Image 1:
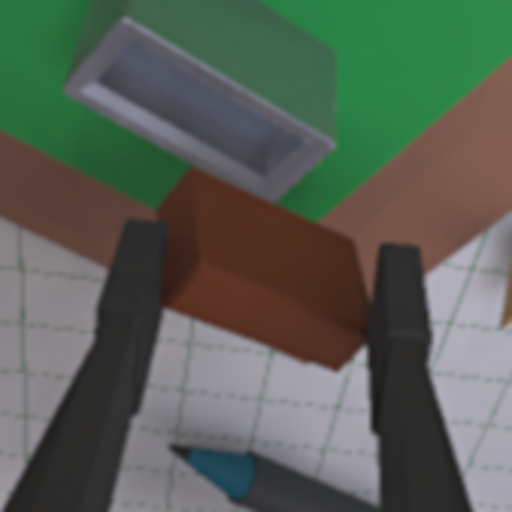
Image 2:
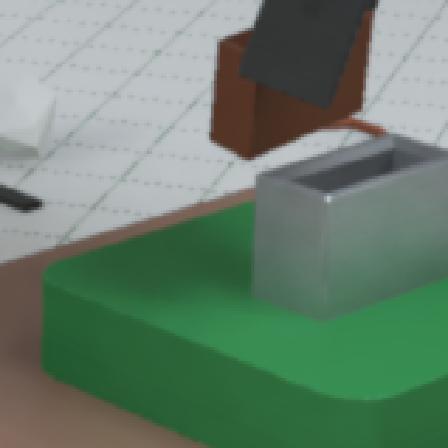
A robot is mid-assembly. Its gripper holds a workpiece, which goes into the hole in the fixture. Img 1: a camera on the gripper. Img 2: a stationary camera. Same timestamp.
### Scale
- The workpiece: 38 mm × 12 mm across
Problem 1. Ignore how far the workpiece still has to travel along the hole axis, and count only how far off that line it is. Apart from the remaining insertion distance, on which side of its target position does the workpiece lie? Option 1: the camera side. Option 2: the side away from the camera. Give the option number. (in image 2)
1
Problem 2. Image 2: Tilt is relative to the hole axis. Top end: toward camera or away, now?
toward
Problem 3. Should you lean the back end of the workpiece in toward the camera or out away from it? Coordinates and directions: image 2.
away
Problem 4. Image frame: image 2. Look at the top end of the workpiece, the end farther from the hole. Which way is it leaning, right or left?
Right
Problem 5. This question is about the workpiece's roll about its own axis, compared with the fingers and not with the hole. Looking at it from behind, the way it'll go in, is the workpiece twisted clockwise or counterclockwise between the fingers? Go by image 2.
clockwise
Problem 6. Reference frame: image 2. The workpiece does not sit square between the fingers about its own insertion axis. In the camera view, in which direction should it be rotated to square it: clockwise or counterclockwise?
Counterclockwise
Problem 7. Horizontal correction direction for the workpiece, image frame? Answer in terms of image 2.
right
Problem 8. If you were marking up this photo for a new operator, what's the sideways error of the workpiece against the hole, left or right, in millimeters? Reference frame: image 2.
Left, 16.9 mm
